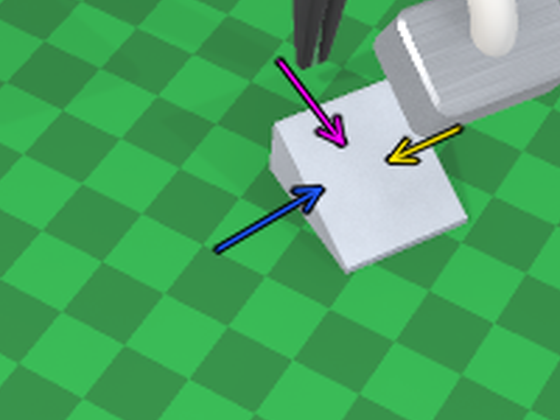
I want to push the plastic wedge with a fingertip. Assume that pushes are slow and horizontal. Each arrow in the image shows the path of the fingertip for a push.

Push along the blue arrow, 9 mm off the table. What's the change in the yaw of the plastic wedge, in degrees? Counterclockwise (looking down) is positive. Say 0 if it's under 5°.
0

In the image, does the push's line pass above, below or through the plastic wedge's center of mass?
Through it

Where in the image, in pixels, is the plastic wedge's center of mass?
(359, 166)

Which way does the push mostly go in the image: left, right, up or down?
right
